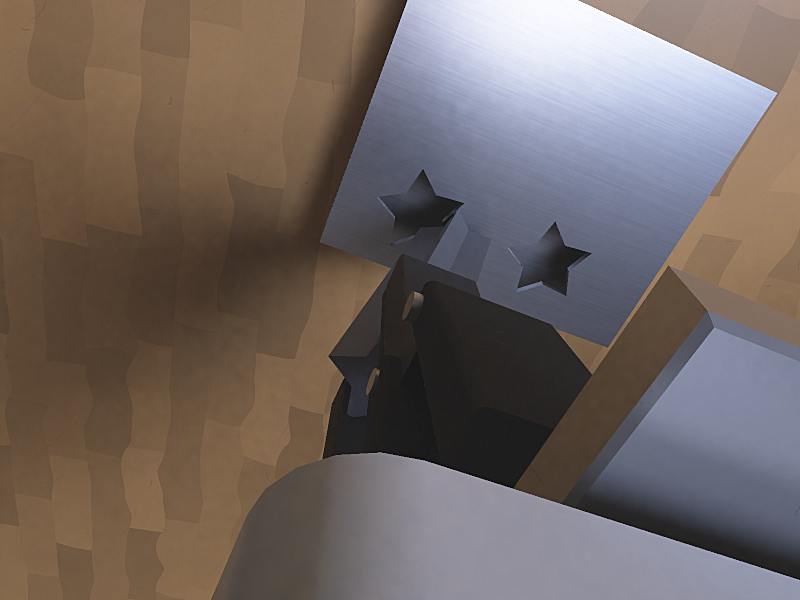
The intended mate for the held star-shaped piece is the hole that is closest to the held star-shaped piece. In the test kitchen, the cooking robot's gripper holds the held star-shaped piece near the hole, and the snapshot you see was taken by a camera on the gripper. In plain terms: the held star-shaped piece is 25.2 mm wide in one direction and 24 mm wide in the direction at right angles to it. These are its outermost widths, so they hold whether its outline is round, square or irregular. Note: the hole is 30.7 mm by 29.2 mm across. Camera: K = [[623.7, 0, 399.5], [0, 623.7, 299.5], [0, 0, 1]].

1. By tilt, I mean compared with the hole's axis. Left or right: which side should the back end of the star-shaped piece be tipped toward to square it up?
Right

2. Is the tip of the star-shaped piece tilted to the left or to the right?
The tip is tilted to the right.

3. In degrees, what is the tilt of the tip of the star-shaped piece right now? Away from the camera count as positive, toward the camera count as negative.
+6°

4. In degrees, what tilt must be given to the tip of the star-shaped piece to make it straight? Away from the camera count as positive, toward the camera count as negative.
-6°

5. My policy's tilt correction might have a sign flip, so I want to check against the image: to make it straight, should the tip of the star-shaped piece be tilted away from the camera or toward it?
The tip should be tilted toward the camera.

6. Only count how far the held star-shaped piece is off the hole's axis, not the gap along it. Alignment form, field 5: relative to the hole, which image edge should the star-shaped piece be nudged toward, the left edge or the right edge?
Left edge

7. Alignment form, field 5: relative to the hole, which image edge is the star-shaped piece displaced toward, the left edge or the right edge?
Right edge

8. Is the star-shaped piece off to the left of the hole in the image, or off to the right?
It's off to the right.

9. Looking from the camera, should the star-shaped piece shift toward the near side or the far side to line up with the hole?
Near side

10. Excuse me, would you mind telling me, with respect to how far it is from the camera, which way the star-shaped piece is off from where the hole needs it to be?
Too far from the camera
